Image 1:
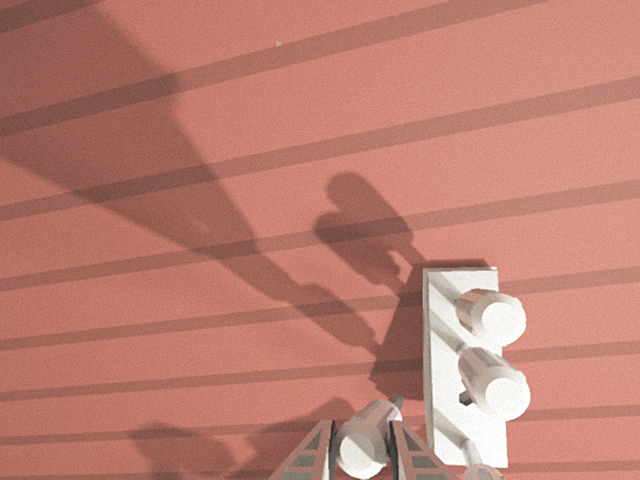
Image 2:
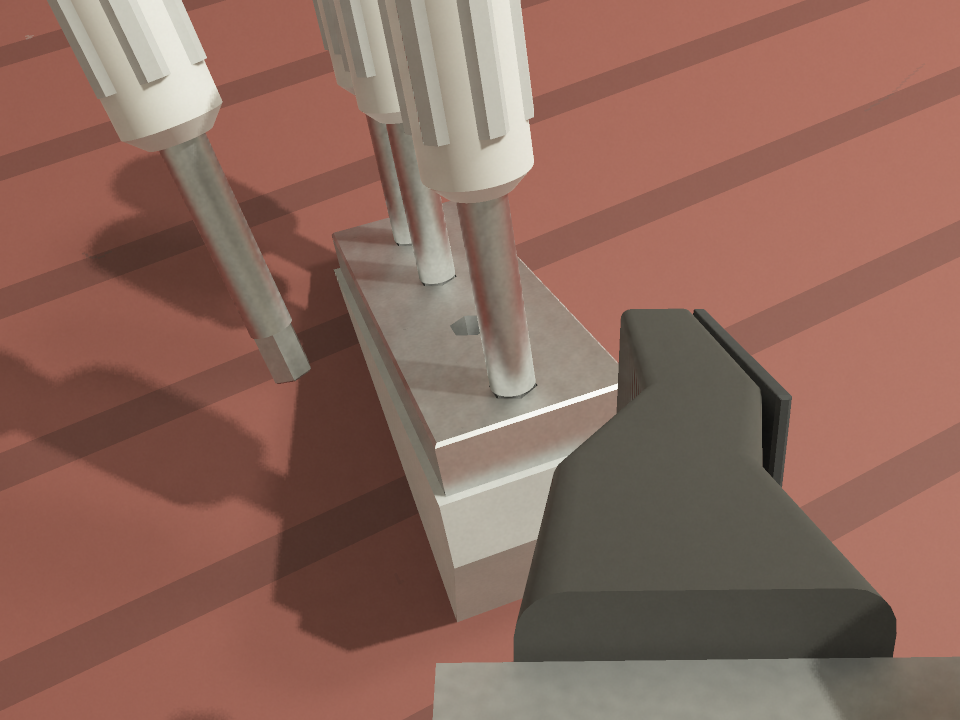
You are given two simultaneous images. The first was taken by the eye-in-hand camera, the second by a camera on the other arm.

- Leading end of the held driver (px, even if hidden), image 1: x=396, y=400
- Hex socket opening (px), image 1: x=465, y=398
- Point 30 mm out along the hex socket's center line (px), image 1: x=476, y=417
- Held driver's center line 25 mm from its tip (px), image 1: x=389, y=409
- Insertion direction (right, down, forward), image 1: [0.17, 0.07, 0.98]
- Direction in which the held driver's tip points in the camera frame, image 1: [0.29, 0.18, 0.94]
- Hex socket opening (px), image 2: x=470, y=325
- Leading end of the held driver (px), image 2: x=293, y=374
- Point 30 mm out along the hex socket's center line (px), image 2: x=443, y=179
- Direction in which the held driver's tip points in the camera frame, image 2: [0.30, 0.84, 0.45]
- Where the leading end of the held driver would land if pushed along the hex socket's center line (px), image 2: x=296, y=382
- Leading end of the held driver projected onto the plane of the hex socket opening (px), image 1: x=396, y=399
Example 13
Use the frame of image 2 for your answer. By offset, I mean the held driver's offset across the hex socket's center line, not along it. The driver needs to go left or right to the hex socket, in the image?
Right
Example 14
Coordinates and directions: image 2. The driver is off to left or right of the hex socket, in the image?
Left
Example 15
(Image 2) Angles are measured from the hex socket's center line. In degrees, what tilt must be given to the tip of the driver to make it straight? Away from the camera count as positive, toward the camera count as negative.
+6°
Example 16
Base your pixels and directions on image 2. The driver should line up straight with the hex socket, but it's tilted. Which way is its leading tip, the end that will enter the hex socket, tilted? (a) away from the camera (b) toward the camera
b
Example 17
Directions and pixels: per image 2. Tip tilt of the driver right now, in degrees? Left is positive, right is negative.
-8°
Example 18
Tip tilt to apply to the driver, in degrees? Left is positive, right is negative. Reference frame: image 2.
+8°
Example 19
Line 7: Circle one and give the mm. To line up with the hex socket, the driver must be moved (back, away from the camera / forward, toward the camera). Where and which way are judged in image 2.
Back, away from the camera, 5 mm
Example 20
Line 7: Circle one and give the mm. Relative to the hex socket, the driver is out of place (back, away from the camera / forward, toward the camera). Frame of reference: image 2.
Forward, toward the camera, 5 mm
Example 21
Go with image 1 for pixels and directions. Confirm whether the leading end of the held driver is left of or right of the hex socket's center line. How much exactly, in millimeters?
35 mm left
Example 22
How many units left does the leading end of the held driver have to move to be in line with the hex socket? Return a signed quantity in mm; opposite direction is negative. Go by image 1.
-35
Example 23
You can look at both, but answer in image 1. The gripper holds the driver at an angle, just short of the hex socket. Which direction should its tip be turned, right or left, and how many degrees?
Left, 5 degrees
